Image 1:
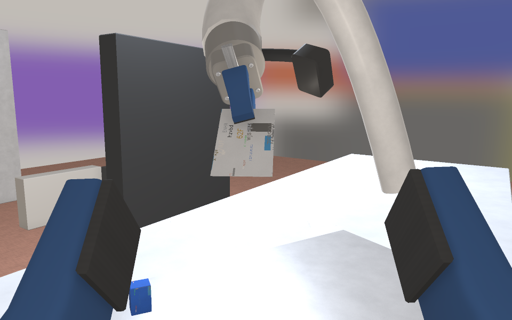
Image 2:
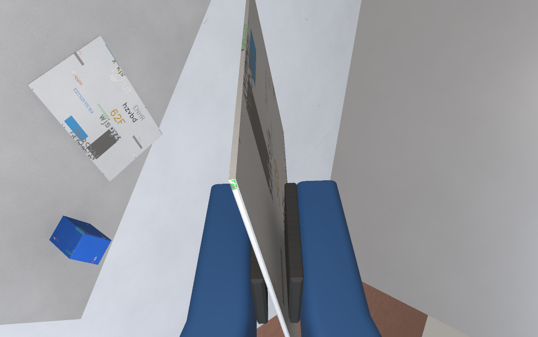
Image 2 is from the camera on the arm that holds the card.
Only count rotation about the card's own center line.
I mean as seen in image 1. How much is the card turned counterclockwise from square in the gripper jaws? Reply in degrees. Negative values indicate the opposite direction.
-10
